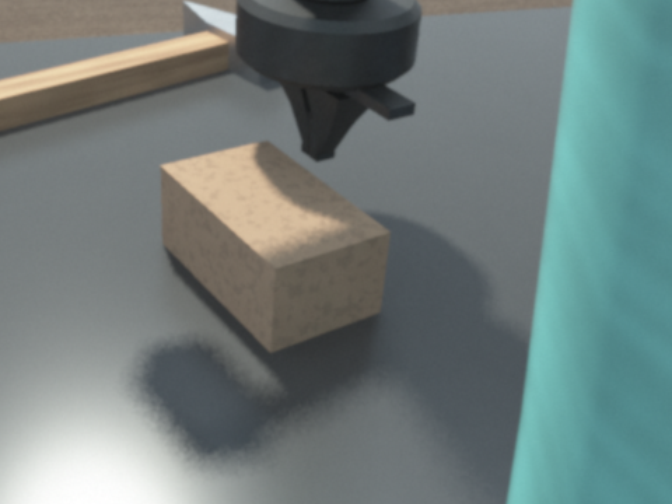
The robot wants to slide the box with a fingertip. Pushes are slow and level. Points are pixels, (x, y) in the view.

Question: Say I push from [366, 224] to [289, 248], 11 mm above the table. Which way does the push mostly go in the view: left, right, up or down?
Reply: left

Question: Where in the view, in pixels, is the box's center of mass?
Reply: [269, 237]

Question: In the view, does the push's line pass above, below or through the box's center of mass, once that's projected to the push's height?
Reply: Through it

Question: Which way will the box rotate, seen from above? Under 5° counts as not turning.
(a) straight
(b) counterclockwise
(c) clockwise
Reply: a
